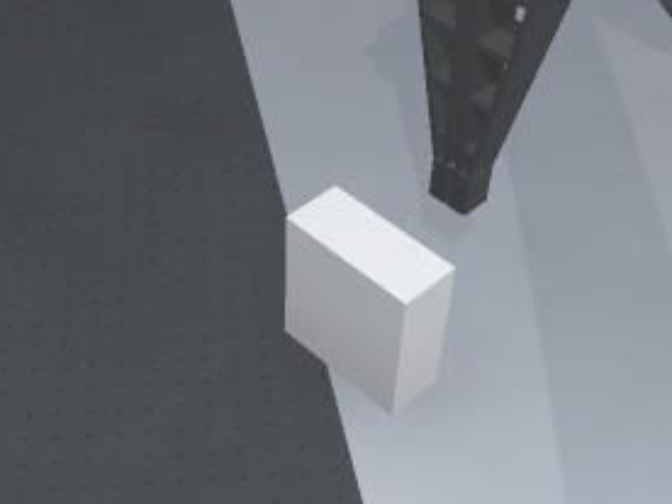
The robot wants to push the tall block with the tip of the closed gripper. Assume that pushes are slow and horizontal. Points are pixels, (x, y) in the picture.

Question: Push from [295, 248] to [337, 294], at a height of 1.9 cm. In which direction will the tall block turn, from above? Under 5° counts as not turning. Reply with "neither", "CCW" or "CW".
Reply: neither
